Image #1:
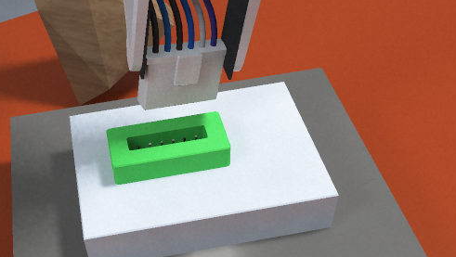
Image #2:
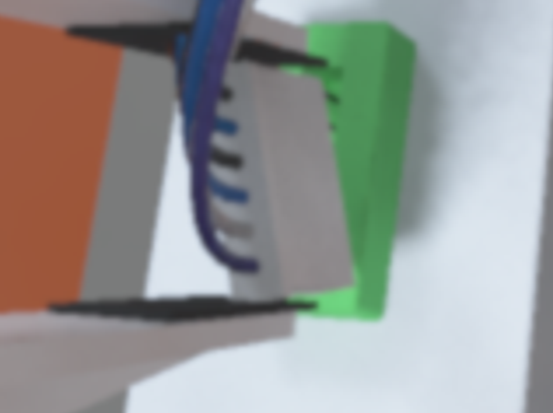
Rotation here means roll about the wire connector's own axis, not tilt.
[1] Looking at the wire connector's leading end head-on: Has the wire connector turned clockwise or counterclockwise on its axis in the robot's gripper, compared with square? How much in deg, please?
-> 13.2° clockwise

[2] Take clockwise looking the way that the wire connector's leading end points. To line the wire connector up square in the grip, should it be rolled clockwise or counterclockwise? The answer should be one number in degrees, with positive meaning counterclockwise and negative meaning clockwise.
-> -13.2

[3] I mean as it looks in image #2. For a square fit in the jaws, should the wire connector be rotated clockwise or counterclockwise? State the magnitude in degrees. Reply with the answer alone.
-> 13.2° clockwise

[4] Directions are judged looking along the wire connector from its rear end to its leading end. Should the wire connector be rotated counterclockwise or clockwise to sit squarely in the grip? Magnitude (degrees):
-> 13.2° clockwise
